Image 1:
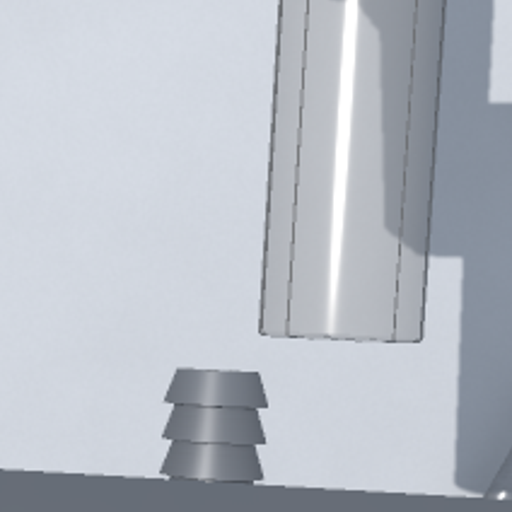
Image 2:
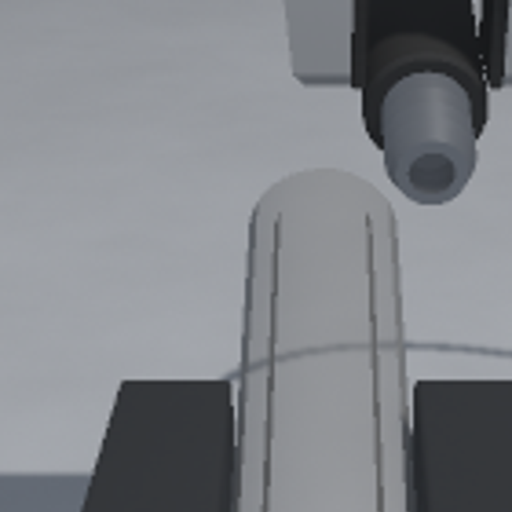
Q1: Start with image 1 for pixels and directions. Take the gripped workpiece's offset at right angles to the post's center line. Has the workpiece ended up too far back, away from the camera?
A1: Yes
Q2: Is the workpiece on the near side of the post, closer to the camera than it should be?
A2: No
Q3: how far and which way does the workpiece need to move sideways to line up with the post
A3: 11 mm left
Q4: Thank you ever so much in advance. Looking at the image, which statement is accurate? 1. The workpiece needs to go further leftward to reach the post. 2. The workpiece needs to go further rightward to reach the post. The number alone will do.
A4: 1
